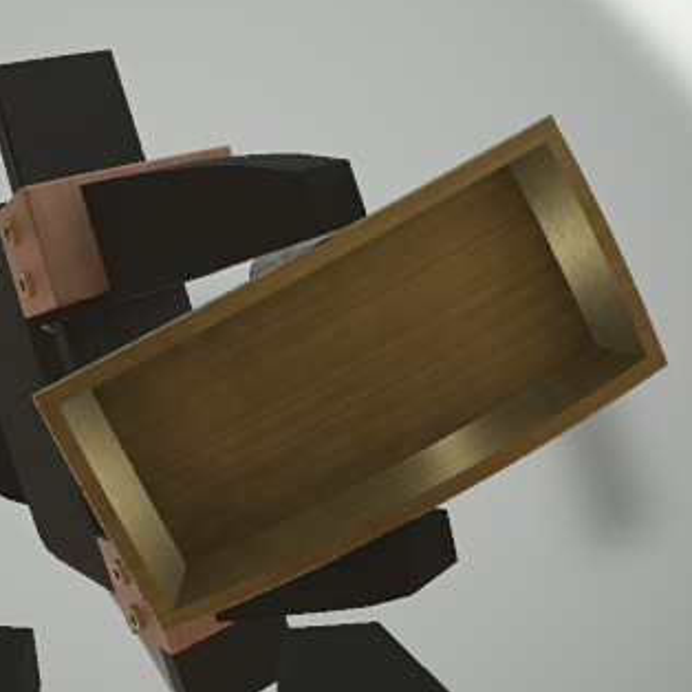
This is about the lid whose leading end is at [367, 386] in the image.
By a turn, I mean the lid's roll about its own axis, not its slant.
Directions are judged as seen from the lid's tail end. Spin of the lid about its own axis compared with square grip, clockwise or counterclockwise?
clockwise

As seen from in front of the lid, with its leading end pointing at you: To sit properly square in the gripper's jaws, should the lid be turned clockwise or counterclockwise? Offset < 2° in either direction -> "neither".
clockwise

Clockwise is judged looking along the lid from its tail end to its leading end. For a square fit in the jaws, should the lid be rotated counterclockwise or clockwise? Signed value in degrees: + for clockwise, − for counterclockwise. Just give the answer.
-11

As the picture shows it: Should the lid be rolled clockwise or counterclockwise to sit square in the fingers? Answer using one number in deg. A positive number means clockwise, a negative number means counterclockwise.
+11
